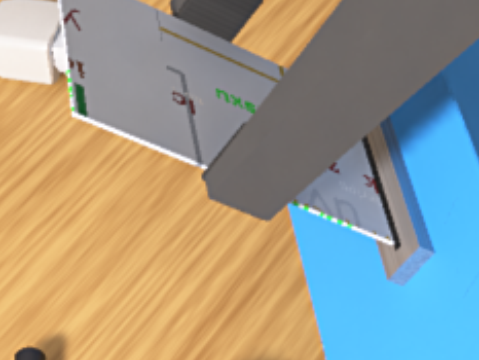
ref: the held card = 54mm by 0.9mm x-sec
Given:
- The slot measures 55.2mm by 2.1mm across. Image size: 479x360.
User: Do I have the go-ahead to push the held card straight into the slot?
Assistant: Yes. It's lined up and straight, so guide it straight in.
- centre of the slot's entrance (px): (374, 170)
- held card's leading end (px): (369, 167)
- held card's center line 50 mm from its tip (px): (200, 94)
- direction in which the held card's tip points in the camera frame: [0.80, 0.31, 0.51]
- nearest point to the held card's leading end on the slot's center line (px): (369, 168)
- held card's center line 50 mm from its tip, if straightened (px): (200, 93)
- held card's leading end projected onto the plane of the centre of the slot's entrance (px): (374, 169)
